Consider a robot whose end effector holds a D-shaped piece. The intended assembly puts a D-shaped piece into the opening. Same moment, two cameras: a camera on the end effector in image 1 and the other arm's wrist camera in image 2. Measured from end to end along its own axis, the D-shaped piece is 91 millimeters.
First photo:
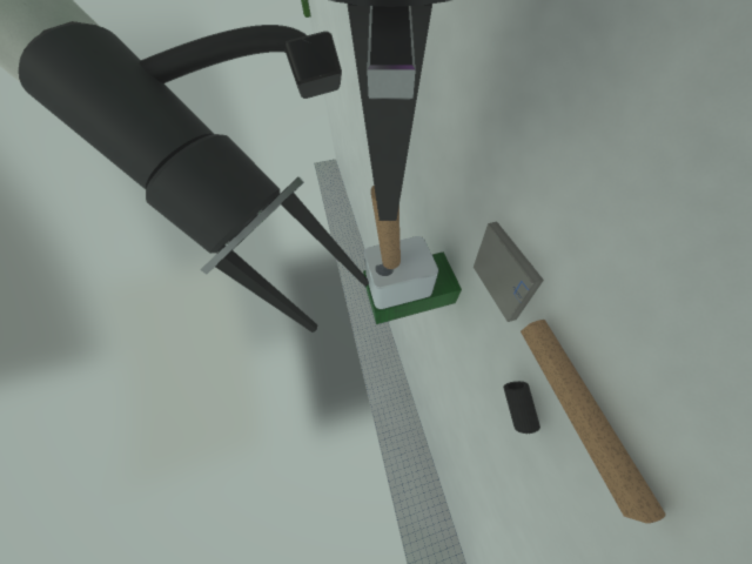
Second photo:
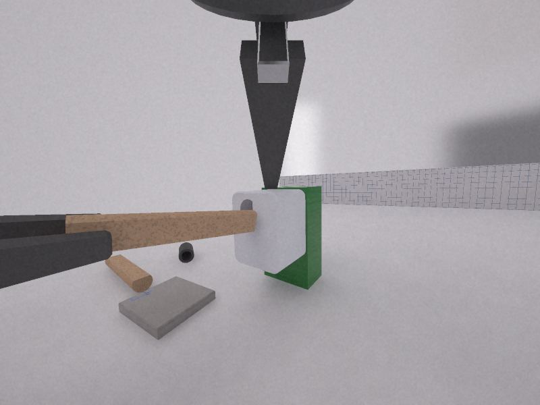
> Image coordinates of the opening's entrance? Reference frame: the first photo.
x=384, y=268
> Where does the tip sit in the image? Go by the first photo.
x=391, y=260
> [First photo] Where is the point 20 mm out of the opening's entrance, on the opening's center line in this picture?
x=384, y=254
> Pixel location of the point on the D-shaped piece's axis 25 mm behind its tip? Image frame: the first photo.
x=390, y=247
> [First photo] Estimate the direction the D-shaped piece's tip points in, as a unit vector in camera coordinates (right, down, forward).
[0.06, 0.38, 0.92]
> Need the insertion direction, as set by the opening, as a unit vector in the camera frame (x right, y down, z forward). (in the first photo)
[0.00, 0.52, 0.86]
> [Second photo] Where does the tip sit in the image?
x=251, y=220
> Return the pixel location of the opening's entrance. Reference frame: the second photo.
x=247, y=210
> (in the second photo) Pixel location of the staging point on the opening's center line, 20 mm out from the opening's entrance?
x=227, y=214
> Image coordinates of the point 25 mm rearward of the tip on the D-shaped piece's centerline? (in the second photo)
x=221, y=223
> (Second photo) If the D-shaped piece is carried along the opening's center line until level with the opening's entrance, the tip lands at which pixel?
x=253, y=220
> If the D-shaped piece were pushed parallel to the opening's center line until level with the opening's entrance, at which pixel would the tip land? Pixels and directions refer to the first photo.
x=391, y=261
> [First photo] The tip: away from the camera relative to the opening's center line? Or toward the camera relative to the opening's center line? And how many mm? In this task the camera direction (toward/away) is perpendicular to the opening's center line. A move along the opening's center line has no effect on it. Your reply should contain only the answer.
6.8 mm away
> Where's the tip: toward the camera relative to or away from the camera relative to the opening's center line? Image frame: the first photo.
away
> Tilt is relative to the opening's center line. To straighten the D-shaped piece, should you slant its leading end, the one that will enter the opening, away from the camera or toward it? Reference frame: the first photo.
toward
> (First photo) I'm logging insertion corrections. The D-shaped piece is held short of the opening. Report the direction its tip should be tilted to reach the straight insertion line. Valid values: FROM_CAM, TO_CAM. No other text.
TO_CAM
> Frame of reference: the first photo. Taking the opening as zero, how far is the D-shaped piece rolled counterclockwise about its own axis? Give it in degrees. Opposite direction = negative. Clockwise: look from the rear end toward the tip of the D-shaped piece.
-10
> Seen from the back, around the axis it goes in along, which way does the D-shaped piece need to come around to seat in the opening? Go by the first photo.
Counterclockwise
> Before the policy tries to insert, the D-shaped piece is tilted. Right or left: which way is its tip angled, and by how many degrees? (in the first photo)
Right, 3 degrees
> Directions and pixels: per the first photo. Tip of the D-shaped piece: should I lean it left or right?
Left.
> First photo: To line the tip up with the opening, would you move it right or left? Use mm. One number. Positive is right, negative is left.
-5.7
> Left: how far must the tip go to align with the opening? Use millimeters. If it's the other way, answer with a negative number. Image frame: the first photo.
5.7
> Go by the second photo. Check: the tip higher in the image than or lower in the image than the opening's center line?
lower
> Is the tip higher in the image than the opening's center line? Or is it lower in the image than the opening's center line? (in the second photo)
lower
